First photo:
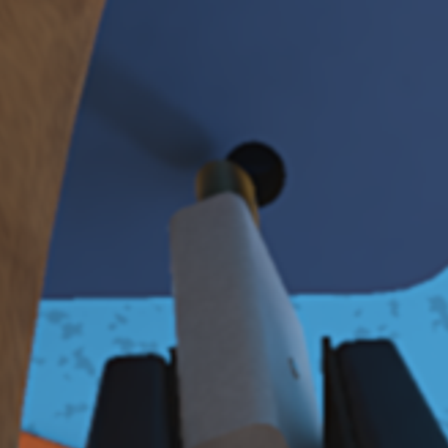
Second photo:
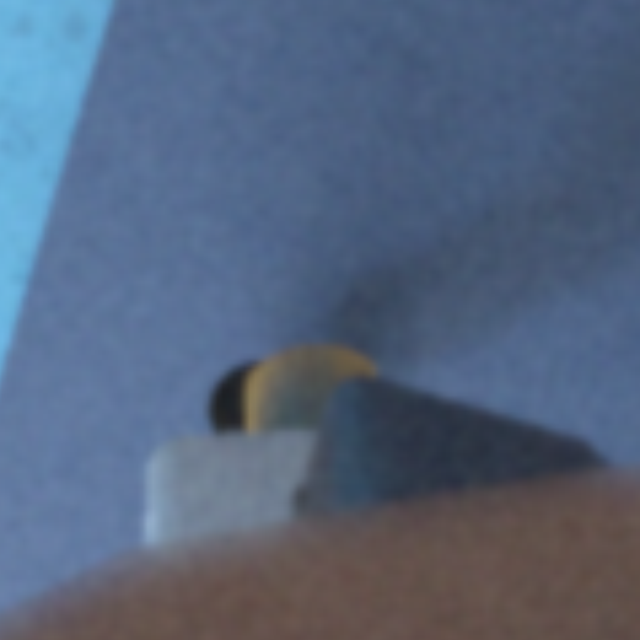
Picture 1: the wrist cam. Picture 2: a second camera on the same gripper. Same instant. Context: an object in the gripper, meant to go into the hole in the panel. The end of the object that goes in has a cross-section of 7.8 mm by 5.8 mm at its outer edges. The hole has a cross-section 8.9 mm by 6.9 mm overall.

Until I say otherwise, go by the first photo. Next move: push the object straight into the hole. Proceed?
Not yet. Tilt the object's back end 4° left and 9° to the far side, pivoting on its leading end. Roll it 20° clockwise, as seen from its back end. Move the object 3.1 mm right and 1.2 mm to the far side. Then slide it straight in.
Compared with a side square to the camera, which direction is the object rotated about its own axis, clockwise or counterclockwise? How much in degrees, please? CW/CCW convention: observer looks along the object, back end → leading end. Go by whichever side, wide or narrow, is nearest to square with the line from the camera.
Counterclockwise, 15°
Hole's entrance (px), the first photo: (253, 175)
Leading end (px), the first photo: (224, 190)
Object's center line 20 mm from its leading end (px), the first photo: (239, 298)
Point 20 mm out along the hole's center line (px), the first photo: (257, 306)
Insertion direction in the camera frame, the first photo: [0.02, -0.45, 0.89]
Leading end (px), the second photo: (314, 391)
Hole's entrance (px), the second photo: (282, 419)
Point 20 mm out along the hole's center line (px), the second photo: (248, 505)
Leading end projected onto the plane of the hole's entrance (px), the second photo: (319, 377)
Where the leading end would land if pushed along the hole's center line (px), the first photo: (224, 166)
